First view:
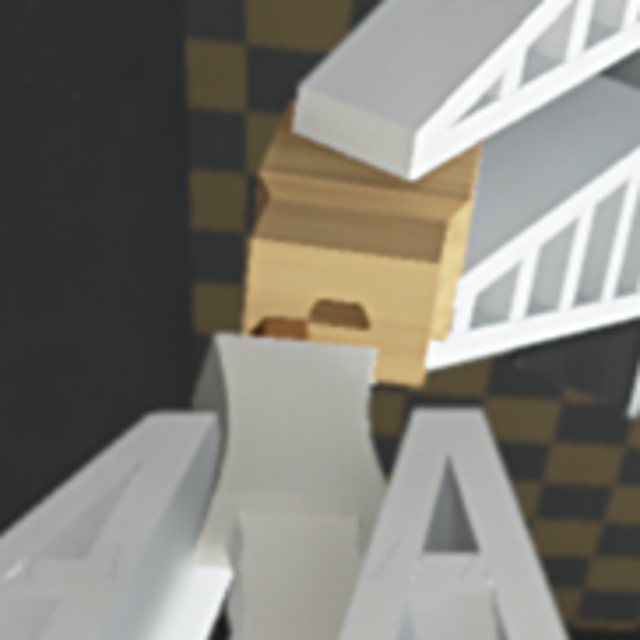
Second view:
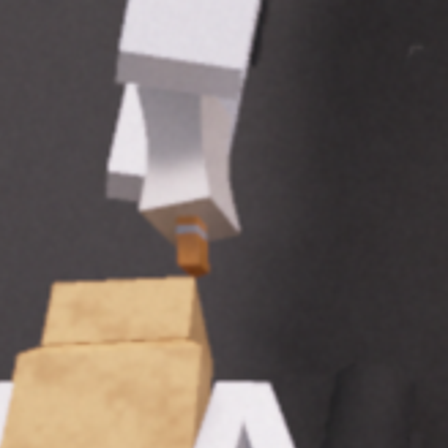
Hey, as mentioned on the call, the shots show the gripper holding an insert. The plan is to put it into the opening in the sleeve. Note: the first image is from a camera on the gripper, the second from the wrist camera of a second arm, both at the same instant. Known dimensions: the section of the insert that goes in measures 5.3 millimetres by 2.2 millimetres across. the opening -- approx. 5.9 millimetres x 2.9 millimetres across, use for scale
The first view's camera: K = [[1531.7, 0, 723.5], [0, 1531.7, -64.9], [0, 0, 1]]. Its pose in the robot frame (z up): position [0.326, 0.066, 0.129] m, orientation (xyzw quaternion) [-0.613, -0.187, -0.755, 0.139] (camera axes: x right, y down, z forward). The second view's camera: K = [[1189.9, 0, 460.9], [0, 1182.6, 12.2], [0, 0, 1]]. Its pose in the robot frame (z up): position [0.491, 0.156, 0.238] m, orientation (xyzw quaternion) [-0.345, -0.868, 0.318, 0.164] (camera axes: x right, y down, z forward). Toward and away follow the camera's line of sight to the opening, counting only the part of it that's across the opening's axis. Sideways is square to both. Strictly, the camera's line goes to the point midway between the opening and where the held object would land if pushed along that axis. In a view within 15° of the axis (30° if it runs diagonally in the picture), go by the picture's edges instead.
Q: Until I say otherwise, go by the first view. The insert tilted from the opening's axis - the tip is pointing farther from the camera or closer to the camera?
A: Closer

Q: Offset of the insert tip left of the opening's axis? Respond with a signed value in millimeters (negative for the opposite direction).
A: 4.2

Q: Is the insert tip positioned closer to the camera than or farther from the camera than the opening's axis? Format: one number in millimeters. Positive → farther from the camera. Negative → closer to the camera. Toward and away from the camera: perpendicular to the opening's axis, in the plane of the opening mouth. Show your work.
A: The first view: tip at [282, 326], opening at [339, 314]
The second view: tip at [195, 270], opening at [137, 326]
Let g be the gap along the axis, d the offset away from the first view's camera, and s the offset to the right in the first view
s ≈ -4.2 mm
In the first view it looks 2.1 mm out along the axis: 0.61 g + 0.79 d + 0.02 s = 2.1
In the second view it looks 6.3 mm out along the axis: 0.85 g - 0.19 d + 0.48 s = 6.3
Solving: g = 8.9 mm, d = -4.1 mm
Final answer: -4.1

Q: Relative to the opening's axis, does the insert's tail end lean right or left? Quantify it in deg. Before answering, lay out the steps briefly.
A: Tip at [282, 326]
20 mm back along its center line: [293, 522]
If it were straight, that would be at [220, 499]
The difference has a component of 76.6 px right
At about 14.11 px/mm, that's 76.6 / 14.11 = 5.4 mm
Its tail end leans asin(5.4 / 20) = 16° that way, so its tip points left
Final answer: 16 deg right
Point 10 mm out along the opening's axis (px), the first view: [316, 386]
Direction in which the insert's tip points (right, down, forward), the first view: [-0.27, -0.50, 0.82]
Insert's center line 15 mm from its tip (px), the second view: [187, 148]
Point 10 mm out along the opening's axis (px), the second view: [148, 245]
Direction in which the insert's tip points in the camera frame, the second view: [0.17, 0.85, -0.50]
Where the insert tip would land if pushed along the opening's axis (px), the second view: [188, 341]
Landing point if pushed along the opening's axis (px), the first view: [304, 265]
